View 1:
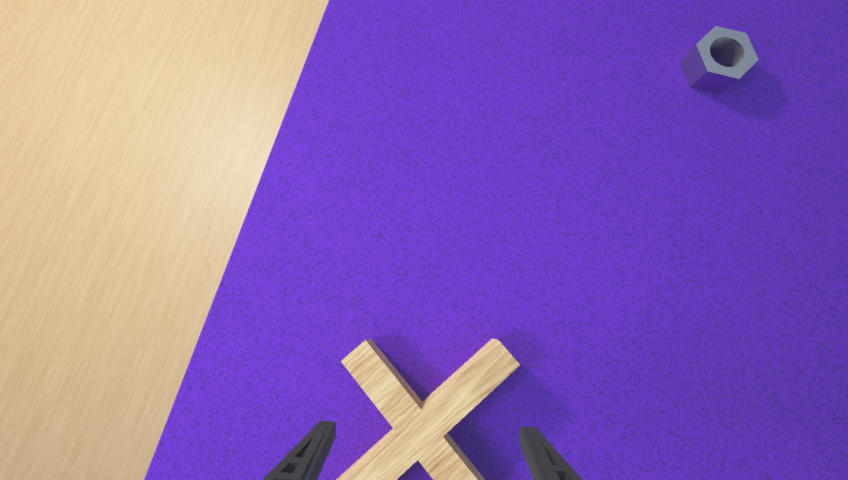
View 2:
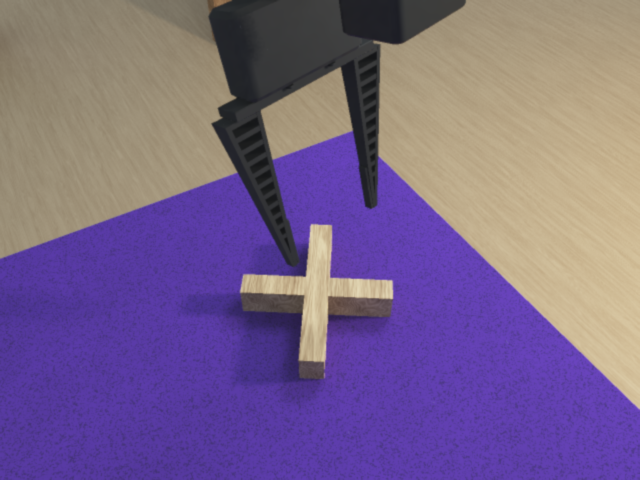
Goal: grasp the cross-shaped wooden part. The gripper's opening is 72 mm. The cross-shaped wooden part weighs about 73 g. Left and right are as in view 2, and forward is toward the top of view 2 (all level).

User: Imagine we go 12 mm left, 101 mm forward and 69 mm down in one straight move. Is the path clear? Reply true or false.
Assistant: true
